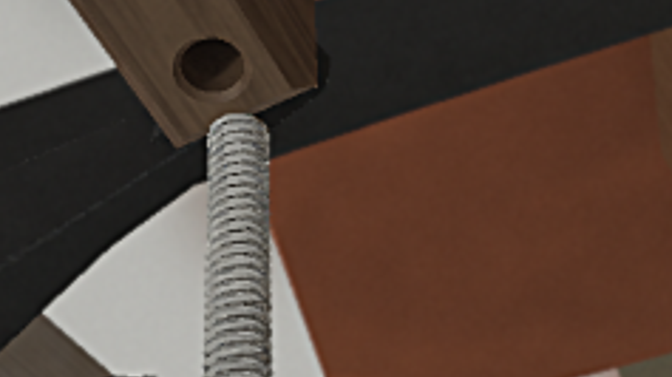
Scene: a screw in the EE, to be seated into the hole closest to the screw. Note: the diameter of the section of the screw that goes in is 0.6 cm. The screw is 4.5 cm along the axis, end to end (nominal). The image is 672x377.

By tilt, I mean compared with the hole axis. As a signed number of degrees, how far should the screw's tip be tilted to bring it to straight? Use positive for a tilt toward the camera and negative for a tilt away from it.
-11.0°

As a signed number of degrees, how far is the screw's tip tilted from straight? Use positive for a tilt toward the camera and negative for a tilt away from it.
+11.0°

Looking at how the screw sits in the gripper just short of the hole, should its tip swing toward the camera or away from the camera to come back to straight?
Its tip should swing 11.0° away from the camera.

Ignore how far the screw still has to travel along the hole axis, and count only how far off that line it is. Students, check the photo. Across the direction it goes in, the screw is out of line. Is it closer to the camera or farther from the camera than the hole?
Farther

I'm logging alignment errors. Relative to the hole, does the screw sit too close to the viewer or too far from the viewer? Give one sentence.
It sits too far from the viewer.

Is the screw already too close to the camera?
No

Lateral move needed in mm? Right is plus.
-2.9 mm

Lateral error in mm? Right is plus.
2.9 mm

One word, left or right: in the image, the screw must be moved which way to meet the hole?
left
